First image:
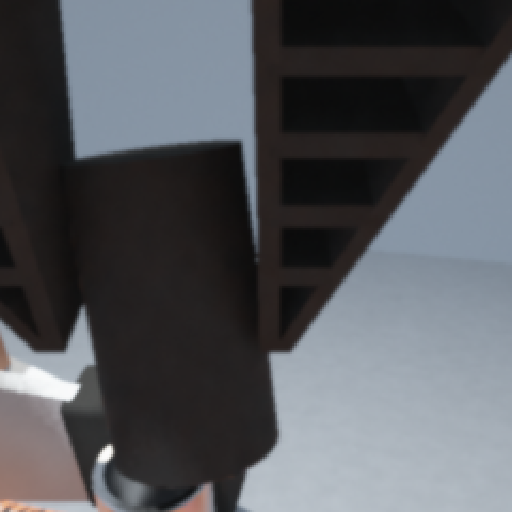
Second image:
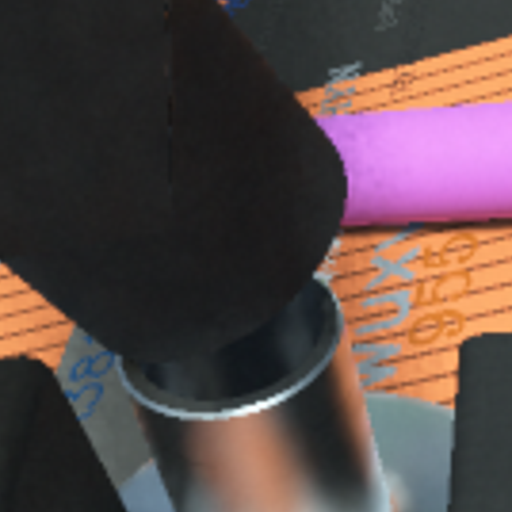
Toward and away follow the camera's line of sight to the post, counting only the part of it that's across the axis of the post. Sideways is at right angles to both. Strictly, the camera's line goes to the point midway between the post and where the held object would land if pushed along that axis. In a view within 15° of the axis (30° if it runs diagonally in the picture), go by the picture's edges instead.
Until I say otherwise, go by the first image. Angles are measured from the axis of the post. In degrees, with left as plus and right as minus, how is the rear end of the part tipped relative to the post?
+3°
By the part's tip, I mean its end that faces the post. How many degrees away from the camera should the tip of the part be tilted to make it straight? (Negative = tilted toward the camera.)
20°
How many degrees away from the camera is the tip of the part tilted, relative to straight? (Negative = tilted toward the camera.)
-20°
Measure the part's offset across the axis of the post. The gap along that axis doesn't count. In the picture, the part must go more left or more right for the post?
More left
